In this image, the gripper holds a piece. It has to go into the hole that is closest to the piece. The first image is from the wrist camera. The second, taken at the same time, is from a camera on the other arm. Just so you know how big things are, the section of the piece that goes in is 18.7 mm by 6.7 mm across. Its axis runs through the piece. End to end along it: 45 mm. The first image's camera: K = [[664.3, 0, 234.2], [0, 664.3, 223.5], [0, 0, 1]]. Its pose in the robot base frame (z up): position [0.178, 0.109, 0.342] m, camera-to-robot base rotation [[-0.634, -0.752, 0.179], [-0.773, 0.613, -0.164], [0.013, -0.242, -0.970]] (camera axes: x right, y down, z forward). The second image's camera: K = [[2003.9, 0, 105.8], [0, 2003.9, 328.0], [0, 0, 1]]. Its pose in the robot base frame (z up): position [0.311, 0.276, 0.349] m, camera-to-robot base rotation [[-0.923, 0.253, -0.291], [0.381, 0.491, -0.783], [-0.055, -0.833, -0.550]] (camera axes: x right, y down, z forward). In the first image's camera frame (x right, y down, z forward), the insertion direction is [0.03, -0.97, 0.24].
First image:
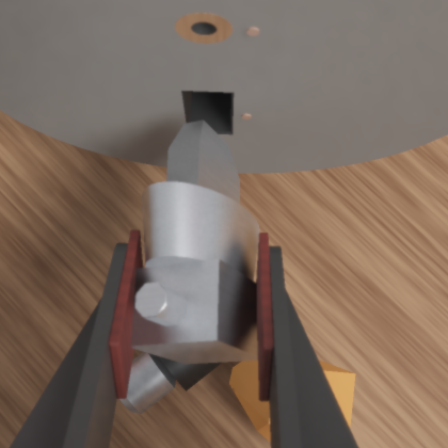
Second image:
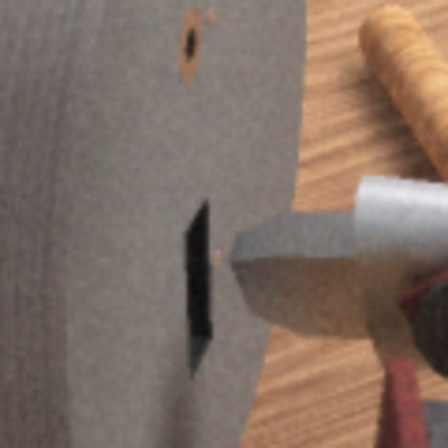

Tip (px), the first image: [207, 134]
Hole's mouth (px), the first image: [209, 114]
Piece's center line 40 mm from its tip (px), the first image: [200, 328]
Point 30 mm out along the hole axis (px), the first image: [202, 252]
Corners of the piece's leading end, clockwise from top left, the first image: [184, 123], [203, 119], [228, 145], [210, 148]
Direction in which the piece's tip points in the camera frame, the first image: [0.02, -0.94, 0.35]
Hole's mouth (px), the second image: [198, 289]
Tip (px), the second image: [242, 274]
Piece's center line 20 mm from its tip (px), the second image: [398, 278]
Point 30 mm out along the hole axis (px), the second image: [430, 320]
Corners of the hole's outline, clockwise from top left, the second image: [206, 199], [211, 338], [191, 377], [185, 236]
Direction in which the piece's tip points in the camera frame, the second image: [-0.94, -0.03, 0.35]
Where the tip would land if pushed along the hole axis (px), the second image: [197, 268]
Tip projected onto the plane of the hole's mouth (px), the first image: [208, 108]

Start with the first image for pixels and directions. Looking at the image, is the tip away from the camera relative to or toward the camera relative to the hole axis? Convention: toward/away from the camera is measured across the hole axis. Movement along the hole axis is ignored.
Toward

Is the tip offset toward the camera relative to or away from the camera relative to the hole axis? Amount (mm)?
Toward, 3 mm

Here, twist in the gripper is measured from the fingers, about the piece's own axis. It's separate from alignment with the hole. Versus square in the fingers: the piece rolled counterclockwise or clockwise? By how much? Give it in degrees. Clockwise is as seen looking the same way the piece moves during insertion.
Counterclockwise, 25°

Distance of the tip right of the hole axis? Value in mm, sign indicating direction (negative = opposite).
0

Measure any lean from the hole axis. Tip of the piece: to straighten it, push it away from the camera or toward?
Toward

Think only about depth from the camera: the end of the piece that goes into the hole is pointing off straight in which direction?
Away from the camera

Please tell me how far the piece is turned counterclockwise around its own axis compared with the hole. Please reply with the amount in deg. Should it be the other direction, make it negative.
25

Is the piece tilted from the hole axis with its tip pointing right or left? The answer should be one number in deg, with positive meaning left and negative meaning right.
1
